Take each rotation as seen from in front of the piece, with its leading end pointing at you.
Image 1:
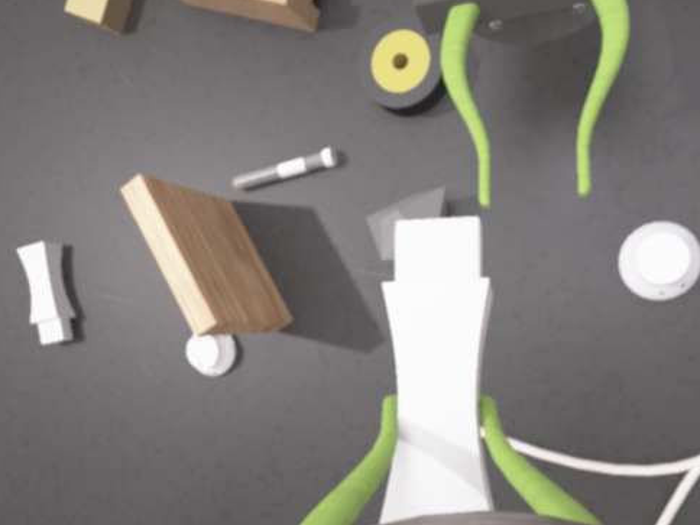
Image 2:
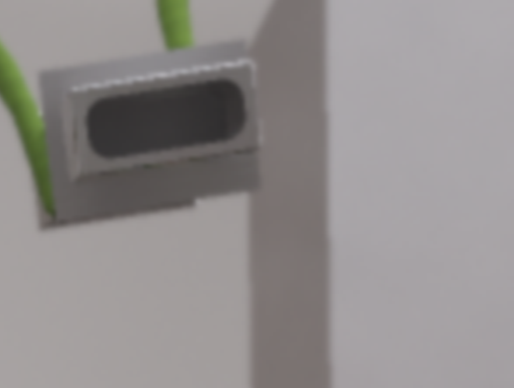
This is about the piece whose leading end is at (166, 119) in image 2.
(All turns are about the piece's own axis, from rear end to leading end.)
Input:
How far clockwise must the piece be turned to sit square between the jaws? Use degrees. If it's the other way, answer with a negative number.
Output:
-10.3
